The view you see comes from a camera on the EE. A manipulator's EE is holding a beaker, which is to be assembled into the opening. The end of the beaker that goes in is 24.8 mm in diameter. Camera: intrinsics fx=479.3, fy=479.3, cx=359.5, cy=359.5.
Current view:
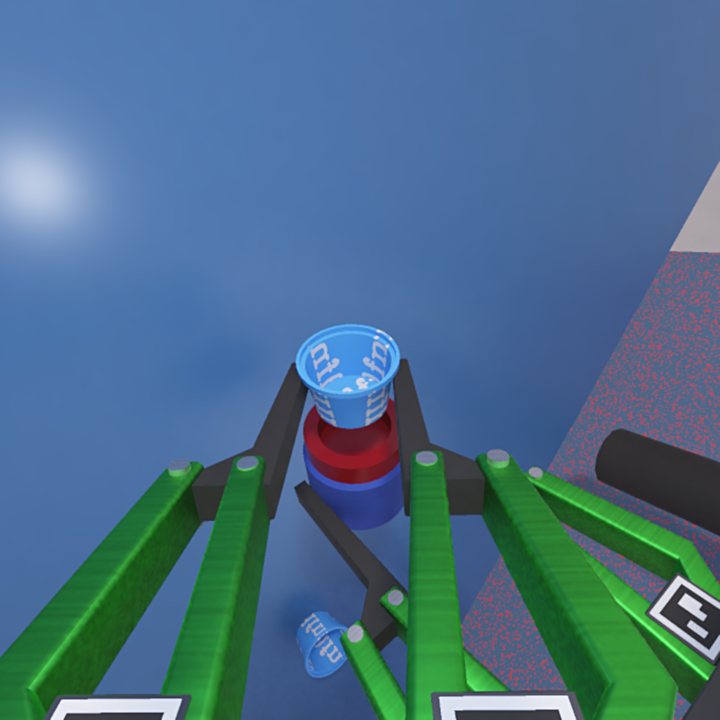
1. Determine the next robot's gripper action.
It's lined up and straight, so slide it straight in.
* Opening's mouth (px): (354, 425)
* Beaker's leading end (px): (351, 400)
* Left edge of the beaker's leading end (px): (316, 403)
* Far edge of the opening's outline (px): (351, 398)
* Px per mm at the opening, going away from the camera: 2.1
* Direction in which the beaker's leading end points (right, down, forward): [0.05, 0.74, 0.67]
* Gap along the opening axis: 13.3 mm
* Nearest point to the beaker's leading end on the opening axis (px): (351, 400)
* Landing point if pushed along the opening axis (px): (354, 425)
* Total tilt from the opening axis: 0°
